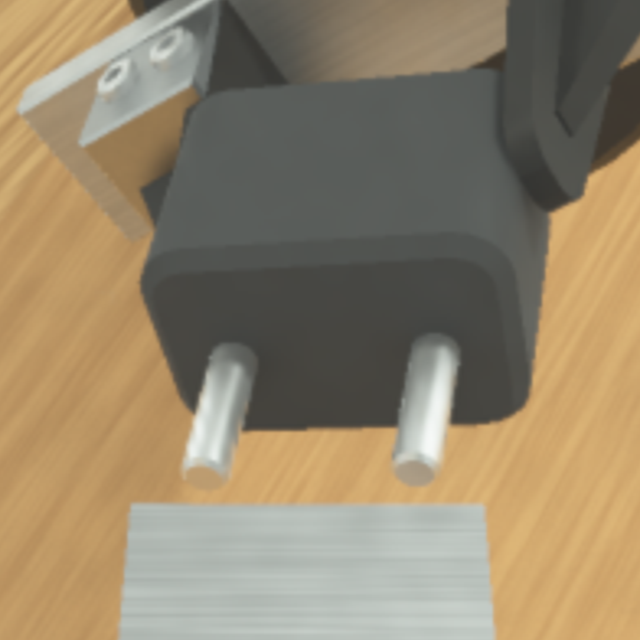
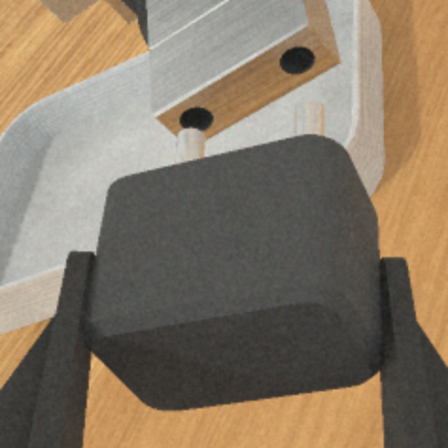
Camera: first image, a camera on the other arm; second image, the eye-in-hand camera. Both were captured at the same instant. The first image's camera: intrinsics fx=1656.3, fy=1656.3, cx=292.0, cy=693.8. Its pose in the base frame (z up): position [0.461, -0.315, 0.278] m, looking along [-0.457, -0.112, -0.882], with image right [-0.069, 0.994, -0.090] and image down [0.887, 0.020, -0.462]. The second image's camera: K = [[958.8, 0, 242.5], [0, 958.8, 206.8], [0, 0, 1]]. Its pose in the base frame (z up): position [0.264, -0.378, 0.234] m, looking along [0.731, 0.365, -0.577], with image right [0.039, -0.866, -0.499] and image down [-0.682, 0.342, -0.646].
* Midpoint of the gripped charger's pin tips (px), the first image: [307, 476]
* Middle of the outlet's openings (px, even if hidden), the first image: [307, 541]
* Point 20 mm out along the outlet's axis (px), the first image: [308, 375]
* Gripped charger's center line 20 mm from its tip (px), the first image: [342, 315]
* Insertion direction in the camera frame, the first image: [-0.01, 0.81, -0.59]
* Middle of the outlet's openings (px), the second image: [245, 91]
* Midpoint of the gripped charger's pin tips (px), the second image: [249, 121]
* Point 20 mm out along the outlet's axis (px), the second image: [259, 184]
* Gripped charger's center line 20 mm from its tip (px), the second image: [241, 227]
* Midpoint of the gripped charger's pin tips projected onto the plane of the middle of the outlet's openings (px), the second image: [244, 89]
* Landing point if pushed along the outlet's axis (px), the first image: [307, 538]
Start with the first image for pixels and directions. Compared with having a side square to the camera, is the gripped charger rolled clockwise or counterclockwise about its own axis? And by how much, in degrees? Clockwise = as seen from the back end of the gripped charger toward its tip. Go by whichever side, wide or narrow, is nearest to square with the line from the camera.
20 deg clockwise
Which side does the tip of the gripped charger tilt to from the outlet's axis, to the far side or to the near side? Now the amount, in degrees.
2 deg to the far side
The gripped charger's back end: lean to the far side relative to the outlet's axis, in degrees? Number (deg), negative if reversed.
-2
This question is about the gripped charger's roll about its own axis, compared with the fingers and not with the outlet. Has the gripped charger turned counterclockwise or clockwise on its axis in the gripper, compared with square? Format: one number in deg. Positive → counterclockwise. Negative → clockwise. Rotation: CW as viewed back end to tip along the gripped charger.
+23
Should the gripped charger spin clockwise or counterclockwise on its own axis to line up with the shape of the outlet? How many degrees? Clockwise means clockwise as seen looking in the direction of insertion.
12 deg counterclockwise
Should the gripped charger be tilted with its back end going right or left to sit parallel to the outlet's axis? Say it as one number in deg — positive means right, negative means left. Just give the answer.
-9
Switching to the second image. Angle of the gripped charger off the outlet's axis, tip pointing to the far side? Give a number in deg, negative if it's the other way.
-2
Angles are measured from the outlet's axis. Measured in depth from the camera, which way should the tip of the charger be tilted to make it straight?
Away from the camera
